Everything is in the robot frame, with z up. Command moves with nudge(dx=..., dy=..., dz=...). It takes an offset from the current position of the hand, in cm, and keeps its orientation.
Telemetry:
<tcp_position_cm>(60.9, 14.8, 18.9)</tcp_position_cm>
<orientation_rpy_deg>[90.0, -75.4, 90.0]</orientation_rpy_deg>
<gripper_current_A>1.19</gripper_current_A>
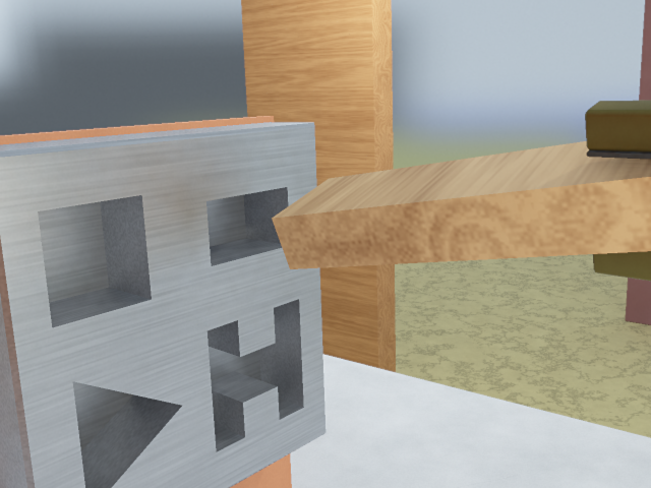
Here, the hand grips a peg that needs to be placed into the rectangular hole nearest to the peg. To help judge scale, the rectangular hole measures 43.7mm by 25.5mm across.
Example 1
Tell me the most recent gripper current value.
1.19 A
